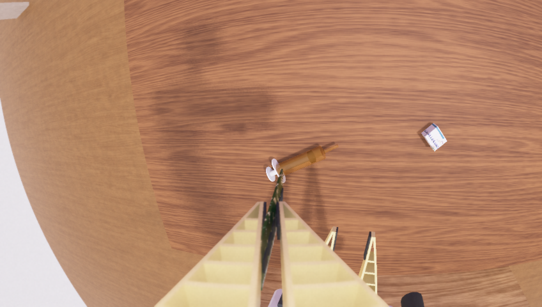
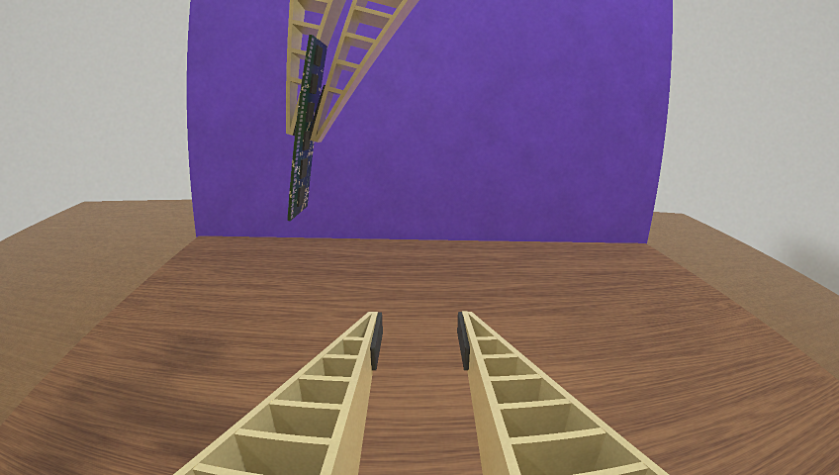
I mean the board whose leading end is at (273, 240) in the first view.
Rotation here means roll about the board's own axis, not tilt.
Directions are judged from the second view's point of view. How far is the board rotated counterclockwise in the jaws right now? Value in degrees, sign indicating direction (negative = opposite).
9
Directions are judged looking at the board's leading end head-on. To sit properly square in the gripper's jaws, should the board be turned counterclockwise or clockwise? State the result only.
clockwise
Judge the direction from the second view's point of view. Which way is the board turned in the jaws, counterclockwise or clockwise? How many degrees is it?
9 degrees counterclockwise
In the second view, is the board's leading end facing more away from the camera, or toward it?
toward
